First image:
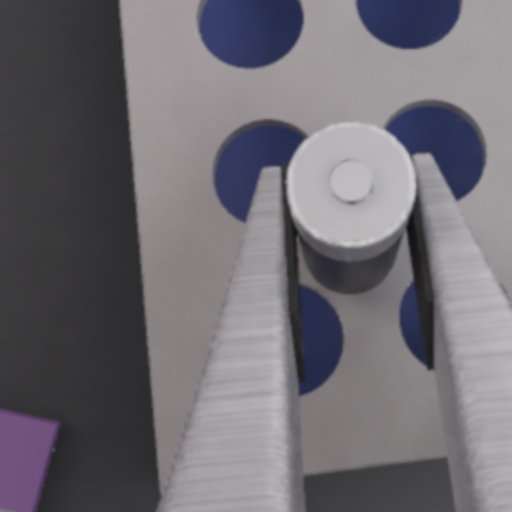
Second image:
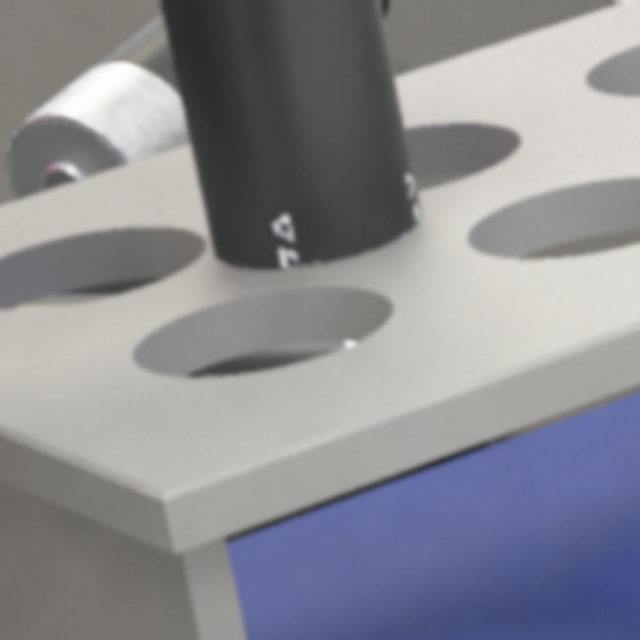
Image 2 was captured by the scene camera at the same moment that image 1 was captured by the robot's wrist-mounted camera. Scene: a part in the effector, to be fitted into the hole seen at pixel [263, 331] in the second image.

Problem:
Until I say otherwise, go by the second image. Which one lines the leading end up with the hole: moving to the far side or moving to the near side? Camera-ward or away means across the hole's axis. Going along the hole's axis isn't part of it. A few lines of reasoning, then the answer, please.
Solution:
Leading end at (318, 237), hole at (263, 331)
Gap along the axis ≈ 0.1 mm
Pushed straight in, it lands at (319, 240)
Its miss has a component of 78.8 px to the far side
Scale that way ≈ 4.3 px/mm
Offset = 78.8 / 4.3 = 18.3 mm
Answer: near side
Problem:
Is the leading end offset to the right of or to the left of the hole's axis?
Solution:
right
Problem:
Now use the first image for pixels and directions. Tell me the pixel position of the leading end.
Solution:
(349, 247)
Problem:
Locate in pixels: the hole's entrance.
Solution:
(456, 317)
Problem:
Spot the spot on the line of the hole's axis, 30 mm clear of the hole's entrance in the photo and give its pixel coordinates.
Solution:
(478, 297)
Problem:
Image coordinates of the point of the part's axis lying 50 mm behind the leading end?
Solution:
(351, 183)
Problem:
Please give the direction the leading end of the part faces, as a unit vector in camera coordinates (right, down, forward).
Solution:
[-0.01, 0.25, 0.97]
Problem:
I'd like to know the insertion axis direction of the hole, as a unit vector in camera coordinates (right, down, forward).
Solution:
[-0.01, 0.25, 0.97]
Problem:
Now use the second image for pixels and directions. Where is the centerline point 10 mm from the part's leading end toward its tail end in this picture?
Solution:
(289, 96)
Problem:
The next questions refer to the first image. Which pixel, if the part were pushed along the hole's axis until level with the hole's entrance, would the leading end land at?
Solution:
(349, 247)
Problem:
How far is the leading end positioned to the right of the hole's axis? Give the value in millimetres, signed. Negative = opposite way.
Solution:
-15.8
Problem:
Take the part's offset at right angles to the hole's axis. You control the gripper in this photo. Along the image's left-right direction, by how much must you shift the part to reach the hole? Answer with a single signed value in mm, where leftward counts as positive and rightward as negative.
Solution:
-15.8 mm
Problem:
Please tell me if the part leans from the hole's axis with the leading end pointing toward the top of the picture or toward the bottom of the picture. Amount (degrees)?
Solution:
0°
